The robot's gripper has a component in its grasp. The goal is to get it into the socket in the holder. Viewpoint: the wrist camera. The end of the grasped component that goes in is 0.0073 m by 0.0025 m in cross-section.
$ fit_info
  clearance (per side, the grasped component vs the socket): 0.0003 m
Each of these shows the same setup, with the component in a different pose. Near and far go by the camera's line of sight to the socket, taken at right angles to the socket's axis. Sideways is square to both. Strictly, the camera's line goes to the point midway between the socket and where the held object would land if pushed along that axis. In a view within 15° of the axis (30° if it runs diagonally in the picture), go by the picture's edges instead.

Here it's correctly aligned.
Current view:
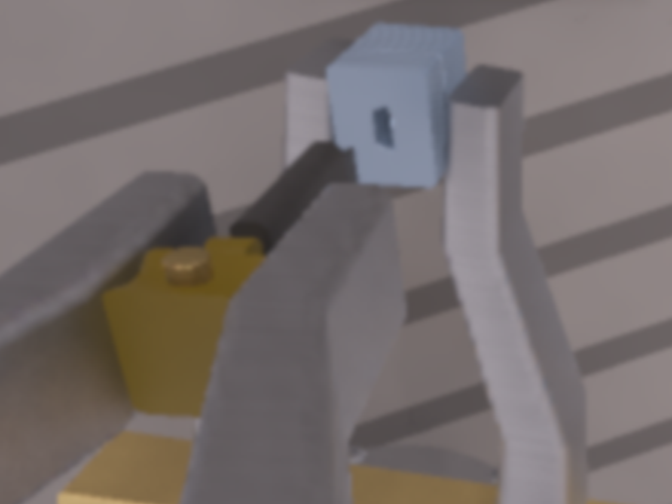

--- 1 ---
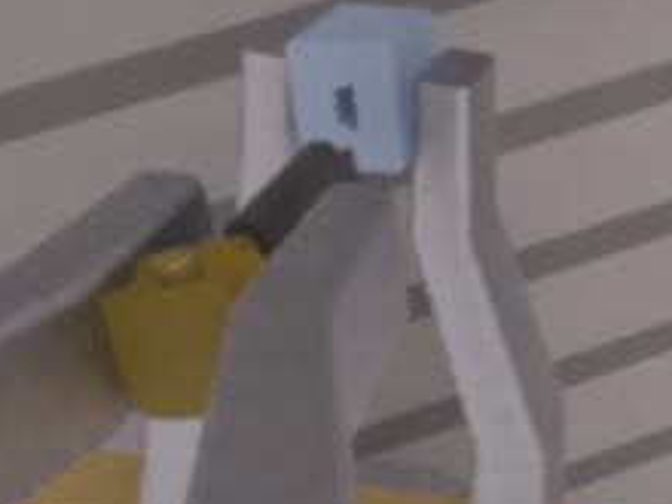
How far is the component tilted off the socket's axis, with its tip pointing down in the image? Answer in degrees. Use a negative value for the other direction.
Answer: -2

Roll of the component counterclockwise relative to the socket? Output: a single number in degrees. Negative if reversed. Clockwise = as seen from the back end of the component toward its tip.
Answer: 7

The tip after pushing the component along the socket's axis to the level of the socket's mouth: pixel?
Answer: (364, 150)

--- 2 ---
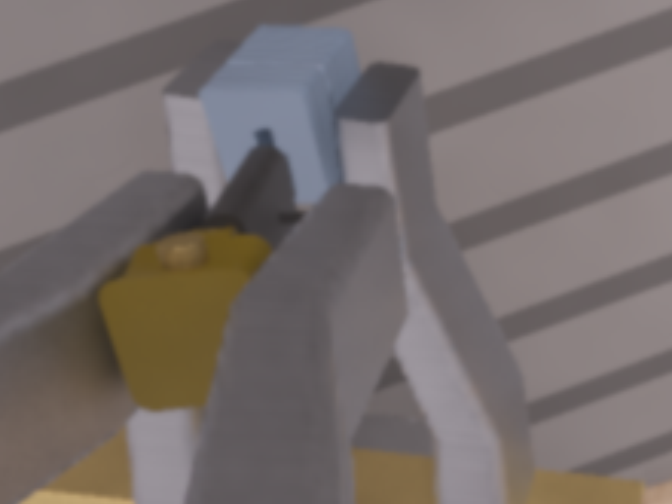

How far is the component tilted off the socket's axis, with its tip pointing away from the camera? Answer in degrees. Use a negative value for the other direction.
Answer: 17

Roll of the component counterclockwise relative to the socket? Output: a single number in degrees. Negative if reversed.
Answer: 2

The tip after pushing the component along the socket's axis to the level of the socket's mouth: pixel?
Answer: (301, 150)
